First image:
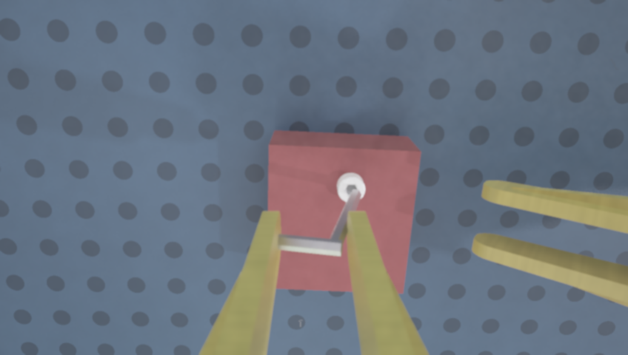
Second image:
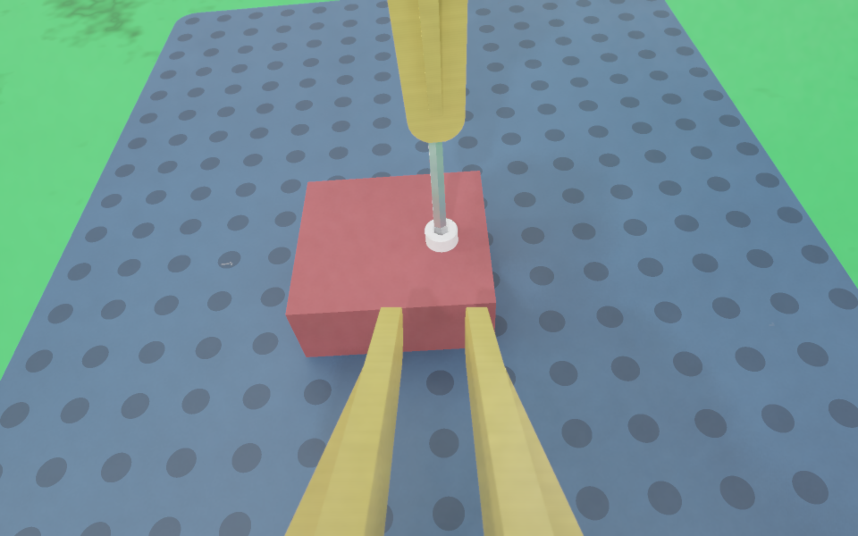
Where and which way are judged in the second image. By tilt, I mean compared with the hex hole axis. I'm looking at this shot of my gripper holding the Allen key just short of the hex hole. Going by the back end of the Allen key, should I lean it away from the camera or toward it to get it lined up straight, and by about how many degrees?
Toward the camera, 13°

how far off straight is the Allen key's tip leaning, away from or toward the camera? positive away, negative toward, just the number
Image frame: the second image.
-13°

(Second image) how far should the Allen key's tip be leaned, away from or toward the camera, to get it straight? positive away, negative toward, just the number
+13°

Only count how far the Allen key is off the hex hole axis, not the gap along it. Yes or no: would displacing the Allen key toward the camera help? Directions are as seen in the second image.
No
